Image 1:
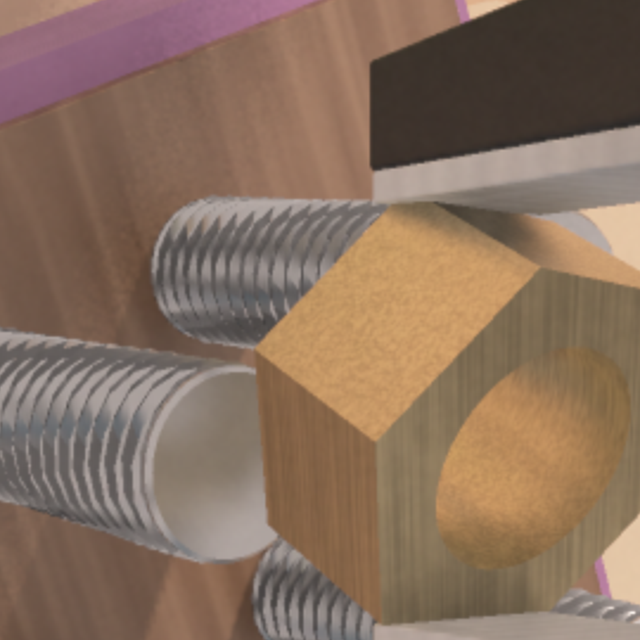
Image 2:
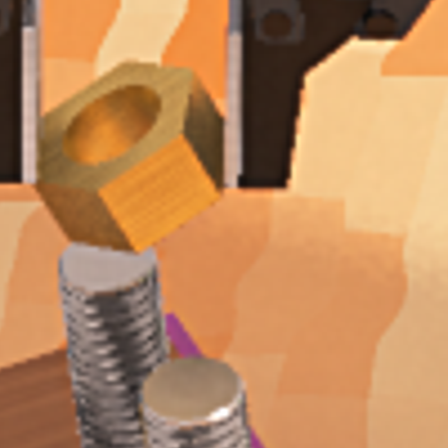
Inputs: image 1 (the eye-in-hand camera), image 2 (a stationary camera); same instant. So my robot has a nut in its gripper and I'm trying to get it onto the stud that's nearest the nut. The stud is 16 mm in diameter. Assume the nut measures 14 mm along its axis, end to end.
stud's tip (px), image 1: (232, 466)
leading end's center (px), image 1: (408, 370)
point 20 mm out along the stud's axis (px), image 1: (396, 503)
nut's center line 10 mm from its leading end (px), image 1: (500, 435)
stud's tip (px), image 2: (106, 258)
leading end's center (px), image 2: (152, 188)
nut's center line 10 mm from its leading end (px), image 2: (122, 141)
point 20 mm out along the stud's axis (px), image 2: (92, 152)
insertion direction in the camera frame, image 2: [0.08, 0.88, 0.46]
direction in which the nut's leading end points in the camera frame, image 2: [0.43, 0.77, 0.46]
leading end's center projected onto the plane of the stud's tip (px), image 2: (162, 270)
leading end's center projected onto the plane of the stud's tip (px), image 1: (281, 352)

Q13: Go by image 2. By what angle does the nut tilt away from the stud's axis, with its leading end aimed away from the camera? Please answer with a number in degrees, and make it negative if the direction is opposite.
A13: 1

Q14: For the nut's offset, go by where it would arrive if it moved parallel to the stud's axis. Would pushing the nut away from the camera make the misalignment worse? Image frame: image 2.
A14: No

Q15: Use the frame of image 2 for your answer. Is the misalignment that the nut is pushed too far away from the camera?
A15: No

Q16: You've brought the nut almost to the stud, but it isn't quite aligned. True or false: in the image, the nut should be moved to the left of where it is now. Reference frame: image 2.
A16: True

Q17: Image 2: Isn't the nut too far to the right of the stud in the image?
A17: Yes

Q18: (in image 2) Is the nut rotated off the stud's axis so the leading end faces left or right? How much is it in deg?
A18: 21° right

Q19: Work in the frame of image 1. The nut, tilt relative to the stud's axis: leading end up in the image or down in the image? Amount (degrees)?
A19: 20° up

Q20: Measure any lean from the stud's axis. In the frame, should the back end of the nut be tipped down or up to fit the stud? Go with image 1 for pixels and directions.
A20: up
